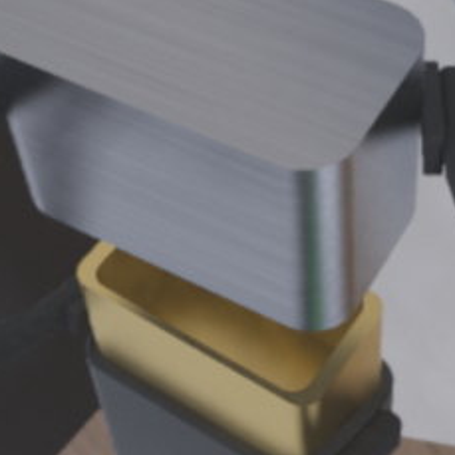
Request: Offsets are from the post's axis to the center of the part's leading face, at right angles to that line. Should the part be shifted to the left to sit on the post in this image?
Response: Yes
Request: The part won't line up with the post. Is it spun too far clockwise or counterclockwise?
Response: It's spun 4° too far counterclockwise.
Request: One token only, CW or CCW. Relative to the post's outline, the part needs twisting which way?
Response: CW
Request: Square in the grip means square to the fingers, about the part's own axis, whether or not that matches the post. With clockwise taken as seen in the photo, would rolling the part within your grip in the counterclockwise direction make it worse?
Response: No
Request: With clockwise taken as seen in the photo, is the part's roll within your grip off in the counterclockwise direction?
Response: No
